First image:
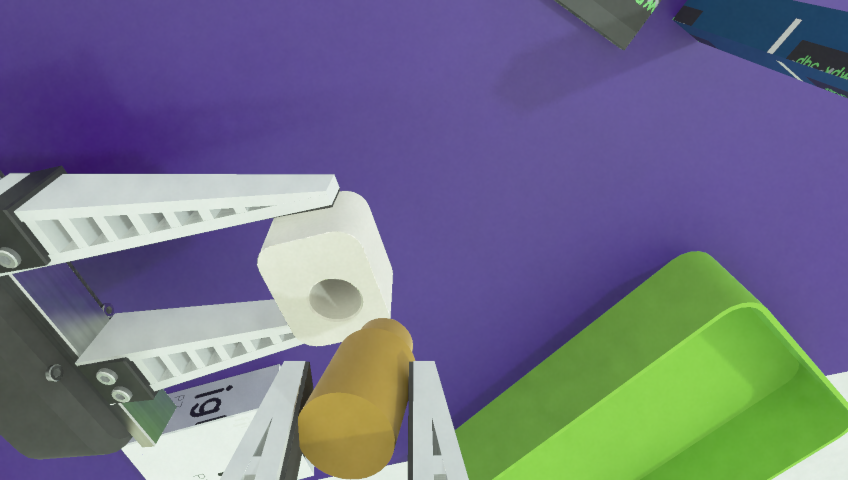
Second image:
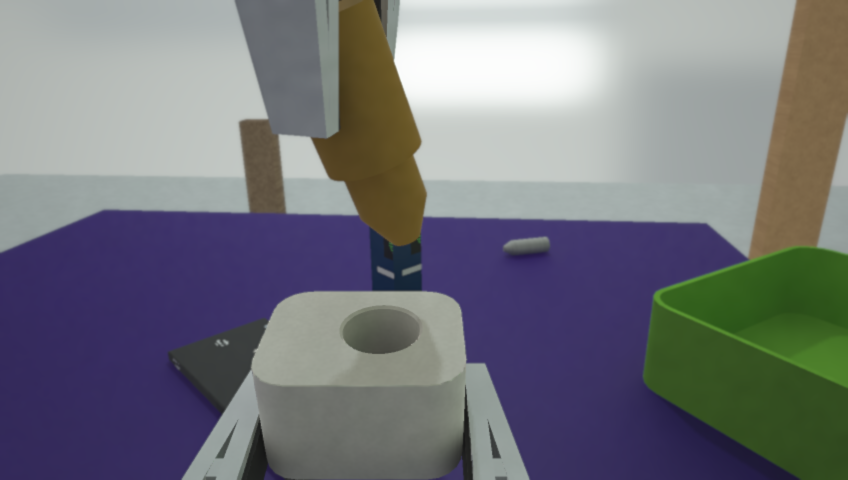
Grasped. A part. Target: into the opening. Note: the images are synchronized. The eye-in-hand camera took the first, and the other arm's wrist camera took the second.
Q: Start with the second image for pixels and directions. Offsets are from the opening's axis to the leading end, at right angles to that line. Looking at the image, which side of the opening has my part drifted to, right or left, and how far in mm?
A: Right, 4.5 mm
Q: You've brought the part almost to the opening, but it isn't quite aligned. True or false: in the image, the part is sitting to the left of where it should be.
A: False
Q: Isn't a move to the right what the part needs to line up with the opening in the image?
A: No
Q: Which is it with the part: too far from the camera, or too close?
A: Too far from the camera, 12.8 mm.
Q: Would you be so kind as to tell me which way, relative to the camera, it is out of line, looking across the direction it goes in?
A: Away from the camera
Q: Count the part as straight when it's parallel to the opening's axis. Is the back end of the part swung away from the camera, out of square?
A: No
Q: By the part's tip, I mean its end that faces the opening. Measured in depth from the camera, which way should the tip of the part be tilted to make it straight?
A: Toward the camera
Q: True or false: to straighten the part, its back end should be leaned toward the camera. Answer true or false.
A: false
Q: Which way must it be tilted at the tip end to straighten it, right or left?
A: left
